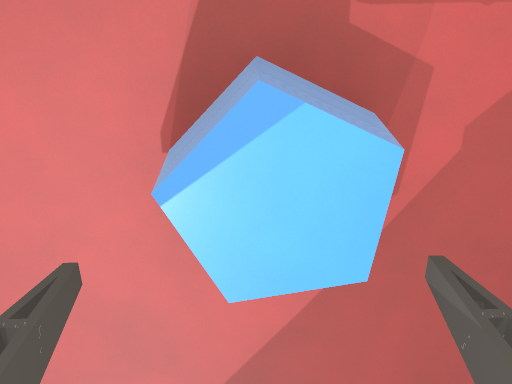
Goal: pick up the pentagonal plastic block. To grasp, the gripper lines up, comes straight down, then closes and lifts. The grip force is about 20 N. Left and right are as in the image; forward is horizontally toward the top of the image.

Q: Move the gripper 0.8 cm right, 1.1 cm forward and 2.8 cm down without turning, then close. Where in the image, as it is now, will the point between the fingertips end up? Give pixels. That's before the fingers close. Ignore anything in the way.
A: (275, 196)

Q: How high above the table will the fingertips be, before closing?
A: 2.6 cm

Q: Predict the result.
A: It's held firmly, and lifts cleanly.

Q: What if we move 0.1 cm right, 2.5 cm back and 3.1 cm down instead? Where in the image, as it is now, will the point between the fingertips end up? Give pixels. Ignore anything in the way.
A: (254, 276)

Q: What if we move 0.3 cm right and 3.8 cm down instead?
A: (261, 211)

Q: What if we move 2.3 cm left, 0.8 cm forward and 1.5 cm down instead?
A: (180, 223)

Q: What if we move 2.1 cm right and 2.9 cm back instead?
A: (317, 342)

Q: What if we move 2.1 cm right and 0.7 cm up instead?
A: (327, 283)

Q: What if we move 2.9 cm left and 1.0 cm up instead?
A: (150, 292)
